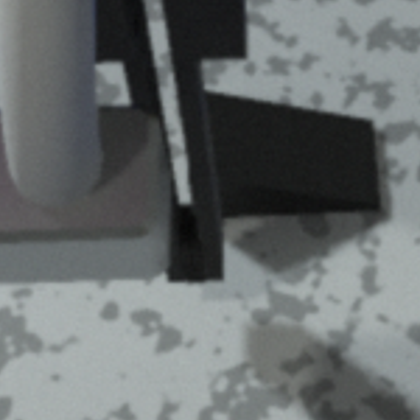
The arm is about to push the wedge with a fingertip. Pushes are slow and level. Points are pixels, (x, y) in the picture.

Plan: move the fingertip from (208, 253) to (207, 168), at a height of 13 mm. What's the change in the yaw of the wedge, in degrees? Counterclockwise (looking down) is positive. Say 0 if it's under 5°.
-20
